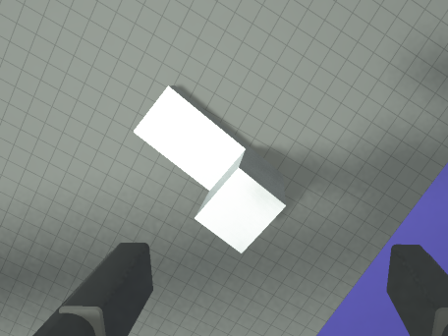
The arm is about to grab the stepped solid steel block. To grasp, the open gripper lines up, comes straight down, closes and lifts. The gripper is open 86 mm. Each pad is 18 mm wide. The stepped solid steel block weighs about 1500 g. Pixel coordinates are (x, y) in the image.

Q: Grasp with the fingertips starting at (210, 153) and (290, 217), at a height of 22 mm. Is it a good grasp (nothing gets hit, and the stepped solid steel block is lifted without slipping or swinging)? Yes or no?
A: Yes
